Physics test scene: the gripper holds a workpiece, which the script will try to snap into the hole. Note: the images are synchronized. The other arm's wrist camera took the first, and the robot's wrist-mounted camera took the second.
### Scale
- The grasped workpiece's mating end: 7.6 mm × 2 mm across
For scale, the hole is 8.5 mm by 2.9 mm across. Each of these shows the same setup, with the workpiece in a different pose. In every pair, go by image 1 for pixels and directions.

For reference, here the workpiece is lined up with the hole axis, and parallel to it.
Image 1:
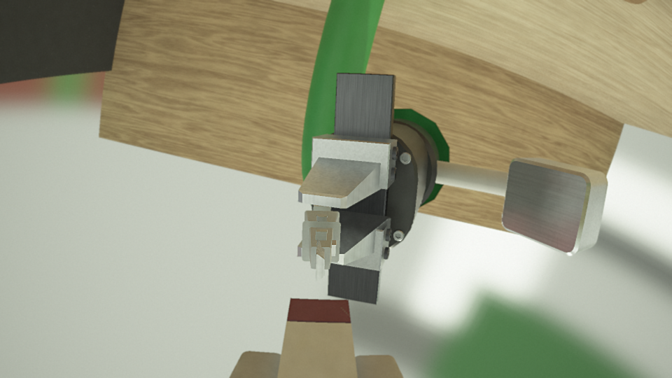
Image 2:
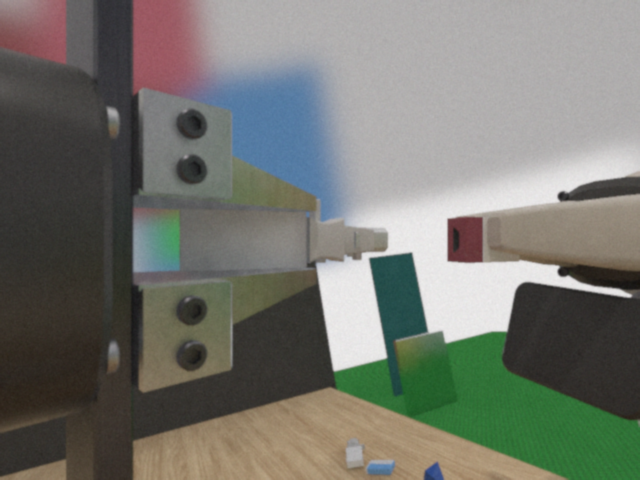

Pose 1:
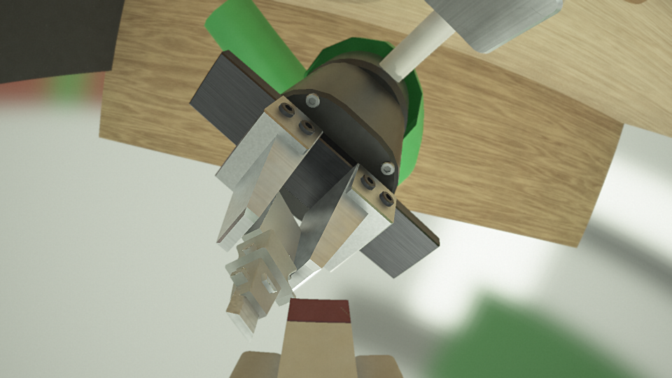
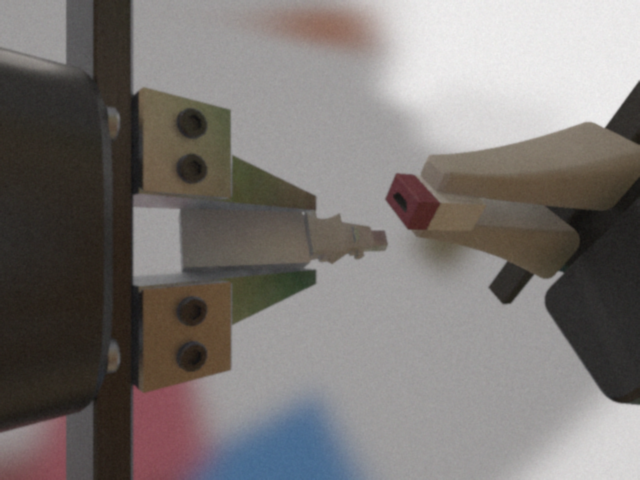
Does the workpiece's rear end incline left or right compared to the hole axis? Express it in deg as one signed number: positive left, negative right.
-1
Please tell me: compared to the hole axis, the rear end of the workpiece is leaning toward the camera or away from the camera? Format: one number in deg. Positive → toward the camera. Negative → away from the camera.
2
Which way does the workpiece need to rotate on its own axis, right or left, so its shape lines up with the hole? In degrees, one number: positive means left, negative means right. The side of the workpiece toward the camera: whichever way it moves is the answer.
-30
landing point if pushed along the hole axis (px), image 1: [241, 326]
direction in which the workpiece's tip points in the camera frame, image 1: [0.02, 0.26, -0.96]
